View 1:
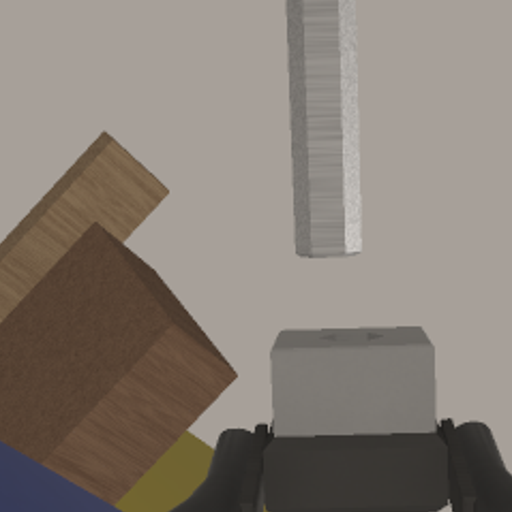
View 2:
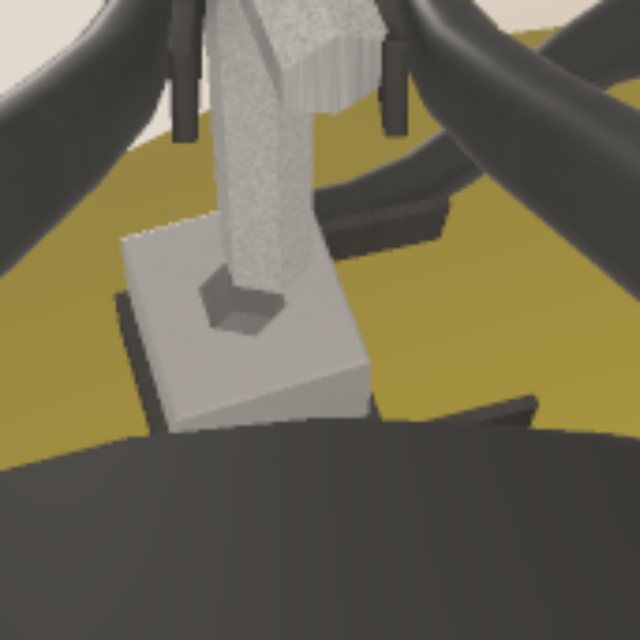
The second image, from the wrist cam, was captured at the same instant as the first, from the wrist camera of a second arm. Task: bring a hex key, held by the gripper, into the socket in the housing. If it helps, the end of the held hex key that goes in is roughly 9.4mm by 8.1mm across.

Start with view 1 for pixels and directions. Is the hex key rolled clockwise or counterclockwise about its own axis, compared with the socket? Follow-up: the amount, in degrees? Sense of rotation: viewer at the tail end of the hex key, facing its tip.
counterclockwise, 1°
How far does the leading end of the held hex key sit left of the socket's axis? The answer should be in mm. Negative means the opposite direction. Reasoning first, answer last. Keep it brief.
Tip at [328, 256], socket at [351, 336]
Gap along the axis ≈ 11.9 mm
Pushed straight in, it lands at [331, 339]
Its miss has a component of 20.5 px left
Scale that way ≈ 6.92 px/mm
Offset = 20.5 / 6.92 = 3.0 mm
Answer: 3.0
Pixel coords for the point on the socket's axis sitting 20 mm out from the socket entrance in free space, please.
[347, 196]
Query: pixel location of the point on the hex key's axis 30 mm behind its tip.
[321, 32]
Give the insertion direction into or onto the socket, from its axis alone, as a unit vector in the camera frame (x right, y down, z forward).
[0.03, 0.98, 0.21]
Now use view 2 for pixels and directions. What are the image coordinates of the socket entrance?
[242, 297]
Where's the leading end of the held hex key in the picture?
[266, 257]
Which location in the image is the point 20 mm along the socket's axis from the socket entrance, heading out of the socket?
[236, 194]
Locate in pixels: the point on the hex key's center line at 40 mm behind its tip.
[256, 10]
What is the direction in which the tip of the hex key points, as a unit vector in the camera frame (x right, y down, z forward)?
[0.01, 0.66, 0.75]
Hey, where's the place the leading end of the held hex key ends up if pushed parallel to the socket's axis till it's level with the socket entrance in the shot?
[268, 315]
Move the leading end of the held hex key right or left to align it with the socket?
left
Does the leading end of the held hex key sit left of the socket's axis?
no
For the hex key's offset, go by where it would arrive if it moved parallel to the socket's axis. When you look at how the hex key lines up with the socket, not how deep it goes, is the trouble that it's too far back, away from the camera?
No
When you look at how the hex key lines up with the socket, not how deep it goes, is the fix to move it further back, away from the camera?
Yes
